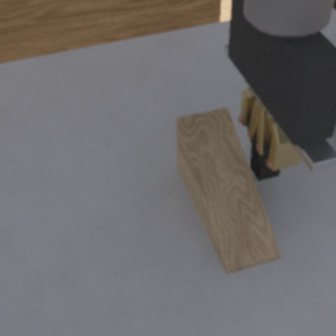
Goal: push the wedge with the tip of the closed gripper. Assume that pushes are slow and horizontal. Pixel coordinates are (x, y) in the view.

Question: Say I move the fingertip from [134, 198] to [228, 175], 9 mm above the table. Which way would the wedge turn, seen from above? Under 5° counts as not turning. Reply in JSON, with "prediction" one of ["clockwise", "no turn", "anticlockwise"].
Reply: {"prediction": "clockwise"}
